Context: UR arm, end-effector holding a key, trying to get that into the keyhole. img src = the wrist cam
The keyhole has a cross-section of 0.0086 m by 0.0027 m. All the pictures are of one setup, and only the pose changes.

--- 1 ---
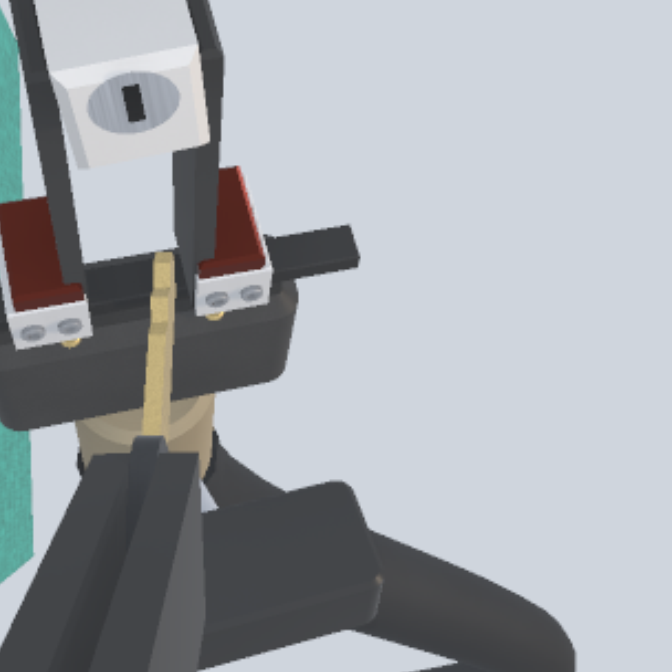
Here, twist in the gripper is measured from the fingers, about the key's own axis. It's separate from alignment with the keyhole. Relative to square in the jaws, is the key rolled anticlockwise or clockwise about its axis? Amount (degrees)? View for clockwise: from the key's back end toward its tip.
0 deg
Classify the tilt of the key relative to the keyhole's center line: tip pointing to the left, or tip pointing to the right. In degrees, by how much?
right, 14 deg
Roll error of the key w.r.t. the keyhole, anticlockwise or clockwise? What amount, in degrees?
0 deg
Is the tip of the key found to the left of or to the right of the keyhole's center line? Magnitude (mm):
left, 1 mm
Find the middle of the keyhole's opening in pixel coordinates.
(133, 103)
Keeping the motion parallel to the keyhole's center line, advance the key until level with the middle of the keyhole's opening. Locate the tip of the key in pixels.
(125, 88)

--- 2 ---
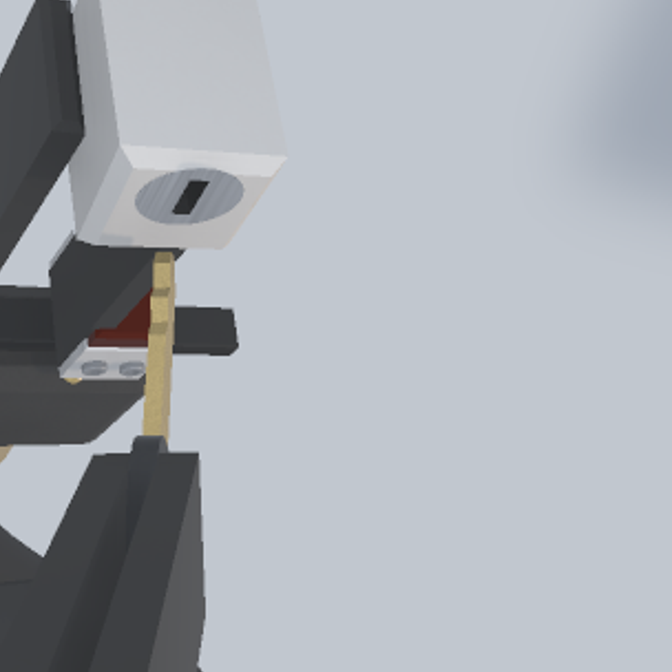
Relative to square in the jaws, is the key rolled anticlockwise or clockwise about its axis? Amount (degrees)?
0 deg
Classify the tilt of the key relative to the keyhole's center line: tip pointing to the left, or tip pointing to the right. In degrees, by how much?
right, 10 deg
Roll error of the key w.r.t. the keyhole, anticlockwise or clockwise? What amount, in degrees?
anticlockwise, 23 deg
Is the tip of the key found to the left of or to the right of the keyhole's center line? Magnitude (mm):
left, 4 mm
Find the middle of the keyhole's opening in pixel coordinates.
(189, 197)
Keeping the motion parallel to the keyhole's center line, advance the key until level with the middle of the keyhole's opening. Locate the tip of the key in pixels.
(163, 242)

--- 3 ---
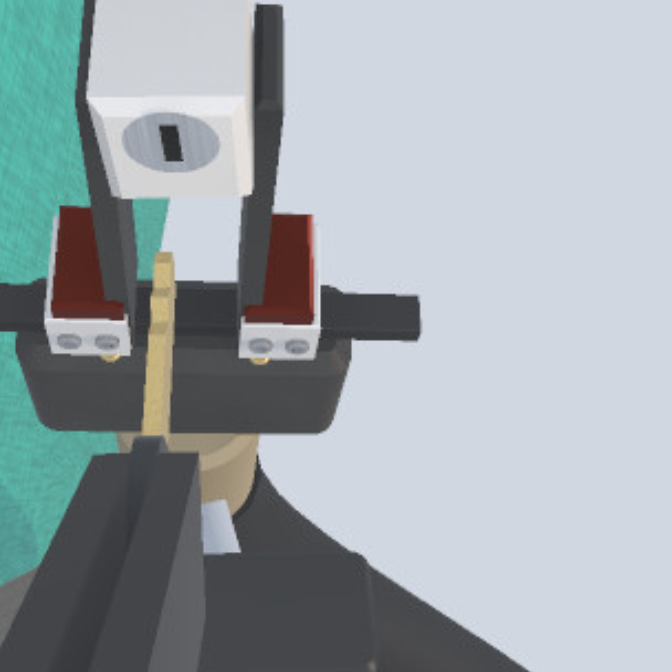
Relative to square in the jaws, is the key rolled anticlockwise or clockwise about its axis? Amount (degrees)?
0 deg
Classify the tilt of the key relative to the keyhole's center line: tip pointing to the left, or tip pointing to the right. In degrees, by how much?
0 deg
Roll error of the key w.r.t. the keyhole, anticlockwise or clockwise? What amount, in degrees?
0 deg
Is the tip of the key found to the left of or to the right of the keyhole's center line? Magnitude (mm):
0 mm
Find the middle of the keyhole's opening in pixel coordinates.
(171, 143)
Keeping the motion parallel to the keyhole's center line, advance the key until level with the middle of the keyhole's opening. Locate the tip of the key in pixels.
(171, 143)

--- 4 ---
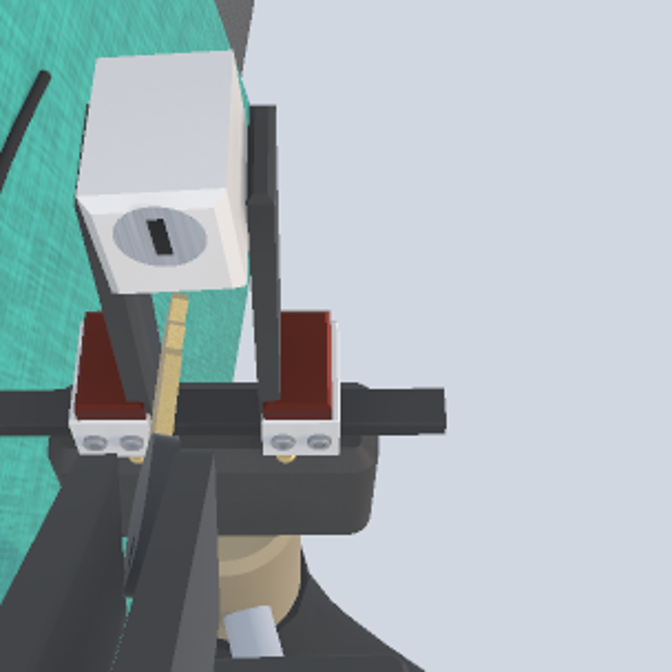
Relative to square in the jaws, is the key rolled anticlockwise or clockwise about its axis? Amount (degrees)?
clockwise, 16 deg
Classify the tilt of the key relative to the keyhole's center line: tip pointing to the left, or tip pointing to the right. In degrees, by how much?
right, 2 deg
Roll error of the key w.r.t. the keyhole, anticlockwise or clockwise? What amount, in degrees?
clockwise, 20 deg
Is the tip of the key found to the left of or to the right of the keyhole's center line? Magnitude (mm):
right, 3 mm
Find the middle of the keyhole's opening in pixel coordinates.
(160, 237)
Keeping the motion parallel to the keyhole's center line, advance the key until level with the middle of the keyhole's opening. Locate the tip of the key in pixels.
(183, 235)

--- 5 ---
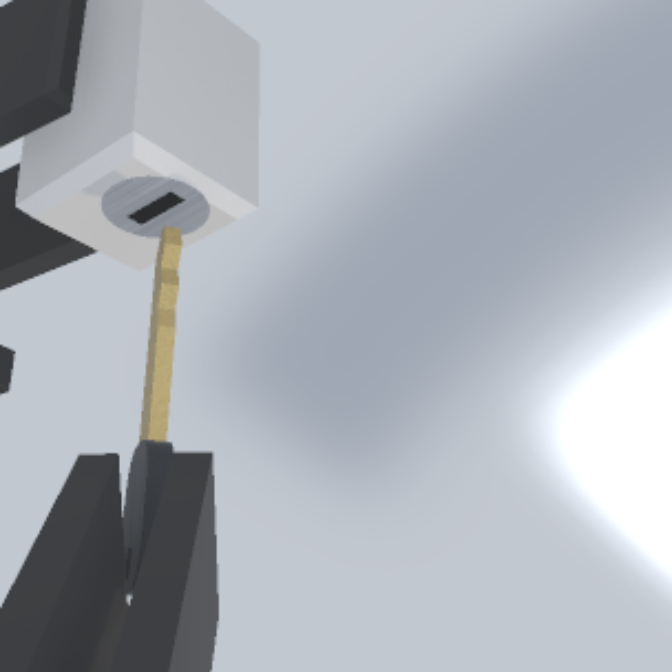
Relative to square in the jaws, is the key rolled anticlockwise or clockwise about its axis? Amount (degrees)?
clockwise, 16 deg
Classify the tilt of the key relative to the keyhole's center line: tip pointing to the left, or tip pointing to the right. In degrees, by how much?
right, 2 deg
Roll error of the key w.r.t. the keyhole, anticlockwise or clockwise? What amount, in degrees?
anticlockwise, 32 deg
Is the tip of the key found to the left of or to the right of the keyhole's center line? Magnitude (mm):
right, 2 mm
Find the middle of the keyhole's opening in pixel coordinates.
(155, 208)
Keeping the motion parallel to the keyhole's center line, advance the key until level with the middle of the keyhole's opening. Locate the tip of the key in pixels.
(172, 211)

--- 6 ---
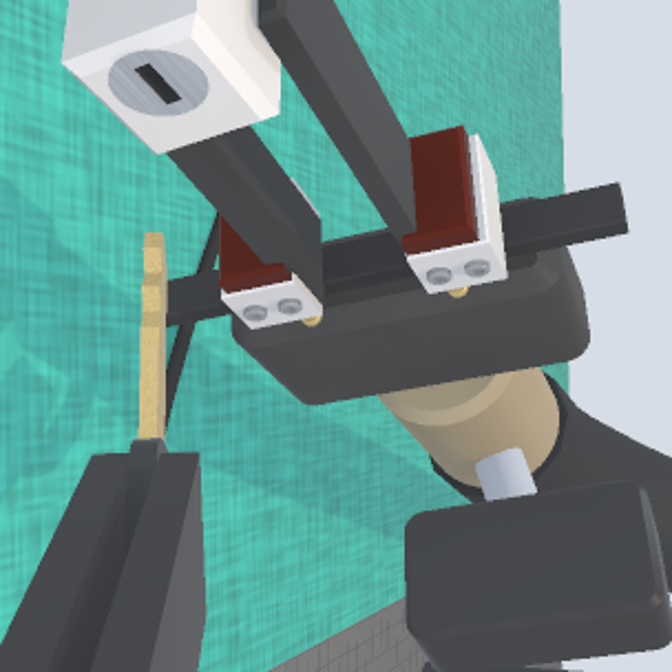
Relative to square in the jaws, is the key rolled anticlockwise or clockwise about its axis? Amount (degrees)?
0 deg
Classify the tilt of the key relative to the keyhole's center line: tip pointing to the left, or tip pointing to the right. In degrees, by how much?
left, 3 deg
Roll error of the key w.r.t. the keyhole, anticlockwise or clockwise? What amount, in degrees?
clockwise, 27 deg
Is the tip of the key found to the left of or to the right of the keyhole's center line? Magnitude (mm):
right, 1 mm
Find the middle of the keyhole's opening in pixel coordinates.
(158, 84)
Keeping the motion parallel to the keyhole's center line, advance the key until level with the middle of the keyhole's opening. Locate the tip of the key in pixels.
(165, 92)

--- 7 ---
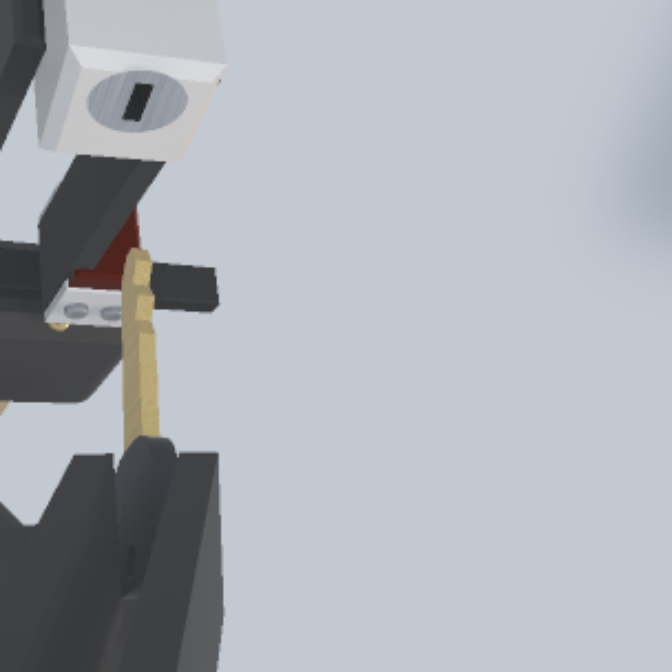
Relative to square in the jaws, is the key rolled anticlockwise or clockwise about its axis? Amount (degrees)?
clockwise, 24 deg
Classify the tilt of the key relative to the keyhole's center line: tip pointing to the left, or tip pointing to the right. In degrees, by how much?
right, 4 deg
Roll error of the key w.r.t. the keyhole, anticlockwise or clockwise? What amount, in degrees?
clockwise, 3 deg
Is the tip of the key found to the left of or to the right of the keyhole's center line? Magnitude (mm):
left, 2 mm
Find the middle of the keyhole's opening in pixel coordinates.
(137, 102)
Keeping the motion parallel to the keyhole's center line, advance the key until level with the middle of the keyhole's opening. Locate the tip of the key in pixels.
(122, 120)
